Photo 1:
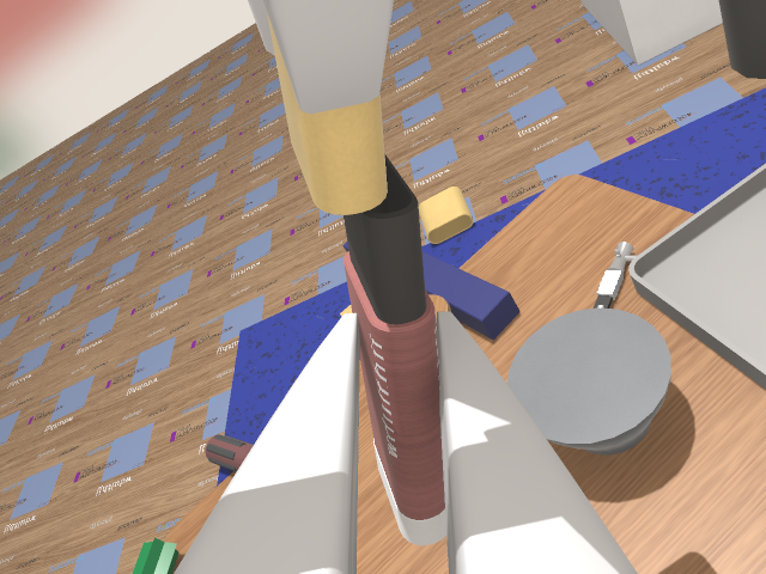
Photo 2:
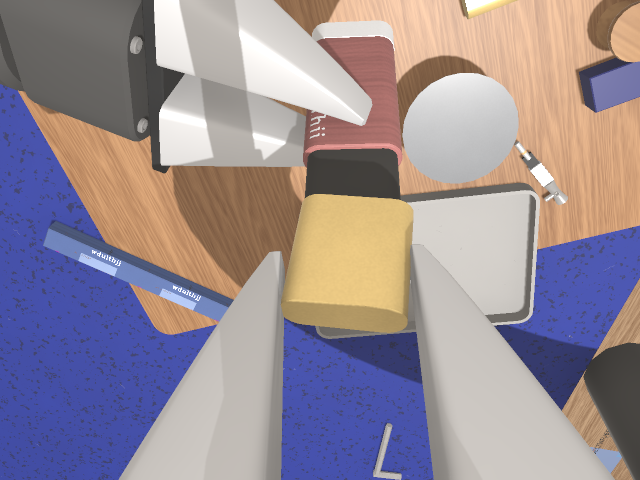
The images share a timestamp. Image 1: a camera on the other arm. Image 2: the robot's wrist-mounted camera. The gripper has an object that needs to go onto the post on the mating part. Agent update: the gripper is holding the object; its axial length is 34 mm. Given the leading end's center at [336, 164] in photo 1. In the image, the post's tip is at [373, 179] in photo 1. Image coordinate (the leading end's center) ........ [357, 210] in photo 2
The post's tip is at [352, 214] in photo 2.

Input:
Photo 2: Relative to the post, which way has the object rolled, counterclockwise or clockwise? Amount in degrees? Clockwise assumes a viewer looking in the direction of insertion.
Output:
0°
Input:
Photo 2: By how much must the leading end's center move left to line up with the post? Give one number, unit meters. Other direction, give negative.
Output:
0.001
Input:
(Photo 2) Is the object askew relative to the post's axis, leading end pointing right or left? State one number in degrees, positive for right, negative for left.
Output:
6
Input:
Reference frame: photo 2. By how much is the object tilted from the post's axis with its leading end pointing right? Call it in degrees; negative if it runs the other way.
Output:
6
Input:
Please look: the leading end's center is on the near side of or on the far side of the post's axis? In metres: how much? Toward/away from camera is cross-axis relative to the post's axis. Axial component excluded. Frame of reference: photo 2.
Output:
near side, 0.006 m
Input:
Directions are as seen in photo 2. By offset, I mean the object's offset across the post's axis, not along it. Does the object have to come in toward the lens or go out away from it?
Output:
out
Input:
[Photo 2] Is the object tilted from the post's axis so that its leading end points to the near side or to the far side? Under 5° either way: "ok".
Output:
ok
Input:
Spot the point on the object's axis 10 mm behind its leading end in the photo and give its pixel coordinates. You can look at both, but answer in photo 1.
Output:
[329, 113]
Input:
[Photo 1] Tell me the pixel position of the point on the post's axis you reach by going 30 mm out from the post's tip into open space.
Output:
[351, 5]
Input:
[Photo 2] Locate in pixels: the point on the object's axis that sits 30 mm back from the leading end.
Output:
[344, 301]
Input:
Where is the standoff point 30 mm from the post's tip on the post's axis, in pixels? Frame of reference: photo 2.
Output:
[352, 301]
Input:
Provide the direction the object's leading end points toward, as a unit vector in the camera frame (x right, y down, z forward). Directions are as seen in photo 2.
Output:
[0.14, -0.79, 0.59]
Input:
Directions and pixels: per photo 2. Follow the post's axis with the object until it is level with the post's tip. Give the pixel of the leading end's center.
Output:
[357, 200]
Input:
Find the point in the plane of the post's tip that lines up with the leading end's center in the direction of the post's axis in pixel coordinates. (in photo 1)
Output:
[339, 183]
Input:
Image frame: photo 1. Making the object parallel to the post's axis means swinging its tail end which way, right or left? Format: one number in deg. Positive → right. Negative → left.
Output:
-1
